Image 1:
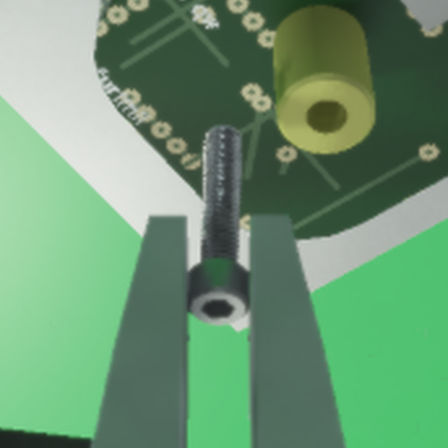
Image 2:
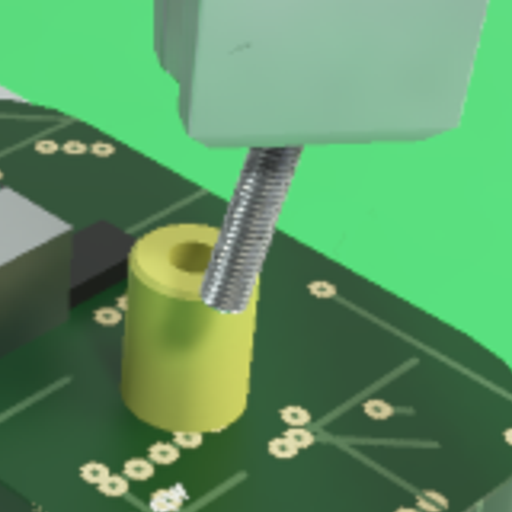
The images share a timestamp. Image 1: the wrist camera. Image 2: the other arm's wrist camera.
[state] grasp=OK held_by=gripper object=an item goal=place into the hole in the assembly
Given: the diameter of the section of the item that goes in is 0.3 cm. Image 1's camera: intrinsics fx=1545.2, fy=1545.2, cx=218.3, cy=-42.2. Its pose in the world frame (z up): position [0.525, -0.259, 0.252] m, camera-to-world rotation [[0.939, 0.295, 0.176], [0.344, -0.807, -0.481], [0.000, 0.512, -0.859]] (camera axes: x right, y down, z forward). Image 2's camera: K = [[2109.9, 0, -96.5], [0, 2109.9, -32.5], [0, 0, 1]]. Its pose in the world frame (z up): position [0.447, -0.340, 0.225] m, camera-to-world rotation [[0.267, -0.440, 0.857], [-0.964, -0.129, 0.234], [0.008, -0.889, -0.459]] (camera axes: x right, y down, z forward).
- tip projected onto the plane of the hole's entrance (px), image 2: (218, 340)
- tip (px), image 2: (222, 299)
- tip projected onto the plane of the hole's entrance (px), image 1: (223, 113)
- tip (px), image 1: (223, 135)
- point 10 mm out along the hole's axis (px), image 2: (206, 123)
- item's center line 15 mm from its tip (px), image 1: (218, 288)
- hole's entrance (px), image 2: (194, 257)
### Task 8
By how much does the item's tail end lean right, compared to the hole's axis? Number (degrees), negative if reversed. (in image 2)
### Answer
11.5
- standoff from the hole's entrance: 3.0 mm
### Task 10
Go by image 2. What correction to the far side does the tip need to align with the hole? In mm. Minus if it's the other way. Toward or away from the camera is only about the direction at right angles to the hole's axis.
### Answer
8.4
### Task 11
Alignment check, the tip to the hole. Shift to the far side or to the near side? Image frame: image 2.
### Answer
far side
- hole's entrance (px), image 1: (326, 116)
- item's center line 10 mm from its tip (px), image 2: (271, 161)
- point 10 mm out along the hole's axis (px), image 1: (334, 193)
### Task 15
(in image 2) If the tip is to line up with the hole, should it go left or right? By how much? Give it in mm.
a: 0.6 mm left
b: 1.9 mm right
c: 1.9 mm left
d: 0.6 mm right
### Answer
c
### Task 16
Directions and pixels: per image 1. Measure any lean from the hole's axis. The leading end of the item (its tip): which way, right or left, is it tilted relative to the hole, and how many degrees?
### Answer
Right, 2.2°
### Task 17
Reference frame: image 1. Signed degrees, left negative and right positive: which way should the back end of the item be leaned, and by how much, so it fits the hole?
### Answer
+2.2°
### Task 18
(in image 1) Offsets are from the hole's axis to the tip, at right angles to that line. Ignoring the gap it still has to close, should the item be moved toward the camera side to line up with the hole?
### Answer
No
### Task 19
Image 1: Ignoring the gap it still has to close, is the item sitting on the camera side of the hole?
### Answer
Yes
